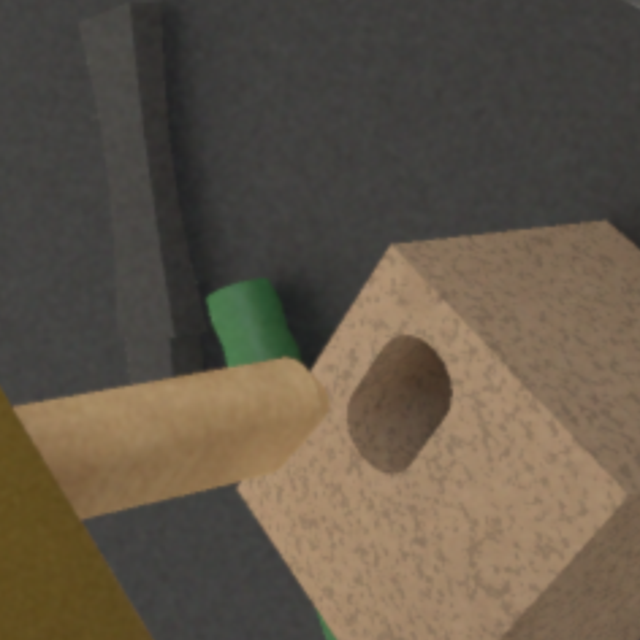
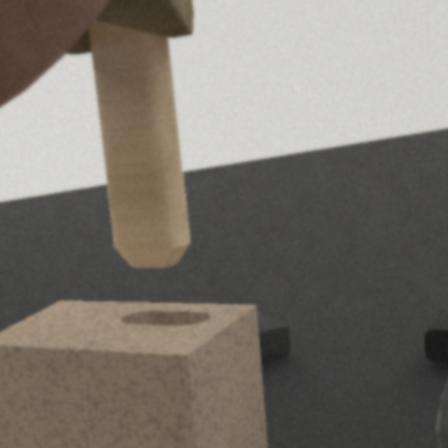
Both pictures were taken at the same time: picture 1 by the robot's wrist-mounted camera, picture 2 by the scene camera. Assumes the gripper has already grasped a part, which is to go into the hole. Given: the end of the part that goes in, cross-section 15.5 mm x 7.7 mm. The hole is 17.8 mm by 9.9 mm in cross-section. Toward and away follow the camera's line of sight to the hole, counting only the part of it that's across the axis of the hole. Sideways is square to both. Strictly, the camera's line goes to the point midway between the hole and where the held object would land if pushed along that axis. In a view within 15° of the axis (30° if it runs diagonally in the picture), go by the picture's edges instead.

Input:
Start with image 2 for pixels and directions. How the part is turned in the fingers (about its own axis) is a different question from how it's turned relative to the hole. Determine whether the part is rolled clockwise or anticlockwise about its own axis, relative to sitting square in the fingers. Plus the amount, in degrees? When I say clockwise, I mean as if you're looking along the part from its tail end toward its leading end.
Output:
5° clockwise

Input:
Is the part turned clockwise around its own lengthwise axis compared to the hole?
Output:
Yes

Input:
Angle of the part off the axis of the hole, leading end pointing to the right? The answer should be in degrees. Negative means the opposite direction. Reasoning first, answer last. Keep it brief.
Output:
Leading end at (154, 264)
30 mm back along its center line: (136, 110)
If it were straight, that would be at (138, 110)
The difference has a component of 2.2 px to the left
At about 5.4 px/mm, that's 2.2 / 5.4 = 0.4 mm
Its tail end leans asin(0.4 / 30) = 1° that way, so its leading end points to the right
=> +1

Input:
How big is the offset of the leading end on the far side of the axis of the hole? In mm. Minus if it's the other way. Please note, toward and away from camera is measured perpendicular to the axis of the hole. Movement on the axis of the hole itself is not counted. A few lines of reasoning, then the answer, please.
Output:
Image 2: leading end at (154, 264), hole at (165, 318)
Image 1: leading end at (303, 410), hole at (397, 404)
Let g be the gap along the axis, d the offset away from image 2's camera, and s the offset to the right in image 2
s ≈ -1.1 mm
In image 2 it looks 10.5 mm out along the axis: 0.97 g + 0.26 d = 10.5
In image 1 it looks -1.3 mm across the axis (down is positive): -0.54 d - 0.84 s = -1.3
Solving: g = 9.7 mm, d = 4.1 mm
=> +4.1

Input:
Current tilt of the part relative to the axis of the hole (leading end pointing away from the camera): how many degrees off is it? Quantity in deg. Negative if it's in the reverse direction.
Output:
0

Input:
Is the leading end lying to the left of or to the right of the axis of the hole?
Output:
Left

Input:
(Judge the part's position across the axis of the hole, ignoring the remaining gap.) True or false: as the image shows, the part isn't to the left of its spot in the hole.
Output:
False
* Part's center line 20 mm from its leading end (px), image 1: (158, 441)
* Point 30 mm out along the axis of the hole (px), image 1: (184, 448)
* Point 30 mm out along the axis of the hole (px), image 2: (150, 163)
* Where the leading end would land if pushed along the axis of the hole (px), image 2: (159, 313)
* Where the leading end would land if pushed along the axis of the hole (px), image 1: (366, 398)

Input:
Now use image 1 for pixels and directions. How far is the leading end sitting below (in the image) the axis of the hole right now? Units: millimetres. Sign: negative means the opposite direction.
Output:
-1.3

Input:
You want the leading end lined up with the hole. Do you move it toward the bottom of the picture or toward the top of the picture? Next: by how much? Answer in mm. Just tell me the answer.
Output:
1.3 mm down

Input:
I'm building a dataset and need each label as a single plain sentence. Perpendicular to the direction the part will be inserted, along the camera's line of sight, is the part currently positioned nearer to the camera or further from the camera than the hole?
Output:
It is positioned further from the camera.

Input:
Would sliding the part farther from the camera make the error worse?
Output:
Yes
